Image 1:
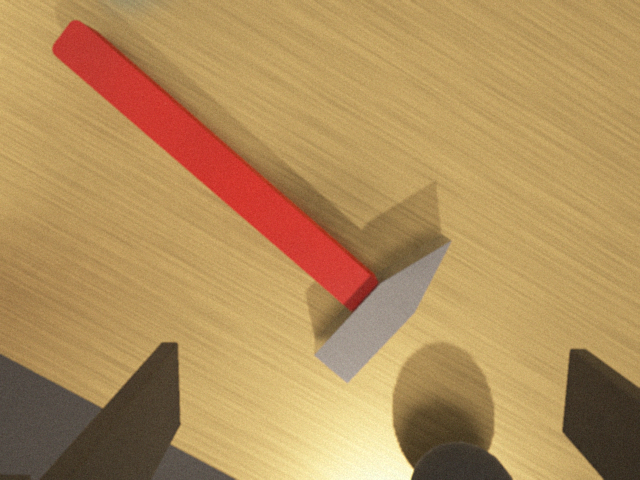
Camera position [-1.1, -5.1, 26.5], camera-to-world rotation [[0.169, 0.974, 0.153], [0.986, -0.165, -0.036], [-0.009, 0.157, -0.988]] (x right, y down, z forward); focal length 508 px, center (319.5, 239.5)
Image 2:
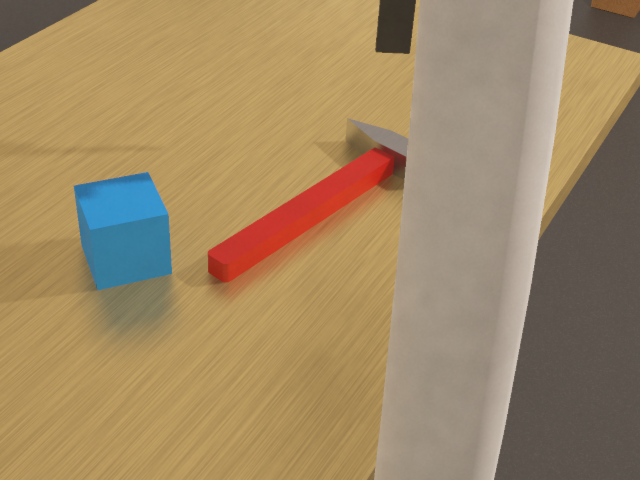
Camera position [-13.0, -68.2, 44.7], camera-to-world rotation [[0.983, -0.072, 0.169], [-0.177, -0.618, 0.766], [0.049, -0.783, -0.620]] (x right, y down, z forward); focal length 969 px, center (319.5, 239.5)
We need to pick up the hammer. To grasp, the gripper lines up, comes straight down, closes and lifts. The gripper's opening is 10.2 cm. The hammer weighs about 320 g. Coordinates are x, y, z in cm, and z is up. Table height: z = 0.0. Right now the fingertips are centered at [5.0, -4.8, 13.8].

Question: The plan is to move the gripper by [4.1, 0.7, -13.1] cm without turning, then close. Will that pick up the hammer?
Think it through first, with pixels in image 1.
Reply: Open fingertips: [277, 346] and [469, 349]
Their height above the table: 0.7 cm
Way in: clear.
The fingers overlap it by 1.6 cm from their tips.
Width at the pads: 3.4 cm
Once gripped, the pads press on it head-on.
Weight: about 320 g
Center of mass: [357, 294], 3.0 cm horizontally from the middle of where it's gripped
The pads can hold that.
Answer: Yes

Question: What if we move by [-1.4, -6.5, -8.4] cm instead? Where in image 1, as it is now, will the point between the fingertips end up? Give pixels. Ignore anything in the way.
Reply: [199, 292]

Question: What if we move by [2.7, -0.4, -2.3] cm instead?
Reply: [366, 434]

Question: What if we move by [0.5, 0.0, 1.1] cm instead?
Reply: [379, 425]

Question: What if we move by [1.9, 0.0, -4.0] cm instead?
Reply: [368, 385]
